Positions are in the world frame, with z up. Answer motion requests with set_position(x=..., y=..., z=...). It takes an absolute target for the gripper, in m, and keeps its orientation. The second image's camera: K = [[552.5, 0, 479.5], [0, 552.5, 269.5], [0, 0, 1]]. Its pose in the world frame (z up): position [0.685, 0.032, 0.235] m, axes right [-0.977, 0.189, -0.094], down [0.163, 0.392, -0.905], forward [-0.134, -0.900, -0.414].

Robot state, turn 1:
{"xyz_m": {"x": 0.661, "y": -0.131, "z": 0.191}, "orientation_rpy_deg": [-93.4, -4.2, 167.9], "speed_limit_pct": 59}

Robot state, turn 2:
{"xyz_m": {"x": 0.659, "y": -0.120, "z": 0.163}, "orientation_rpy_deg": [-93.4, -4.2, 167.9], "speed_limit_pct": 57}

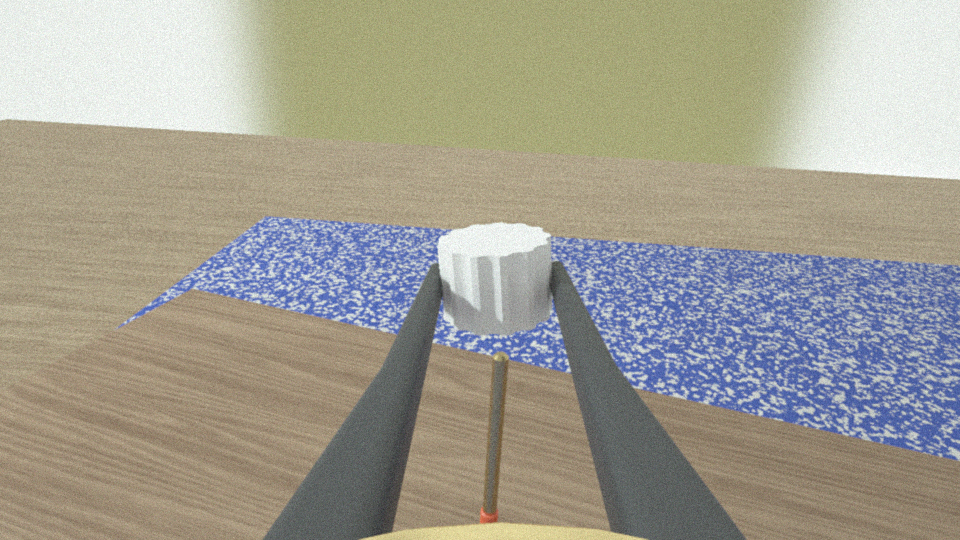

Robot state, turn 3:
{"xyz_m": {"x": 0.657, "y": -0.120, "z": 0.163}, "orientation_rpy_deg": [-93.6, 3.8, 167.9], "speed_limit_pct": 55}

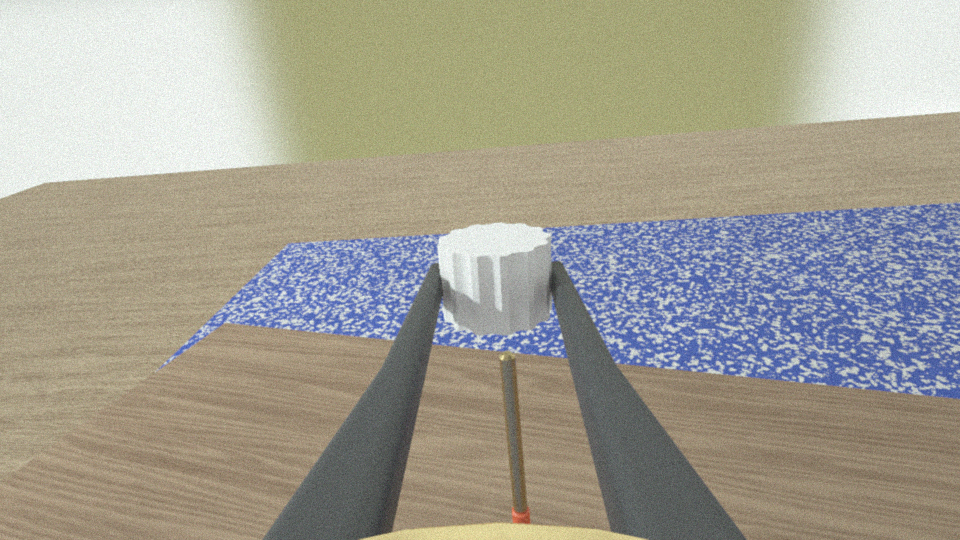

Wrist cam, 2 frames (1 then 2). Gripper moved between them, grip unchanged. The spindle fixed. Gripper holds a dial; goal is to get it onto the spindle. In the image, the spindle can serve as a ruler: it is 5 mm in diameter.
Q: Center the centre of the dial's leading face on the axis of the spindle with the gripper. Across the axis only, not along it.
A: set_position(x=0.656, y=-0.116, z=0.163)
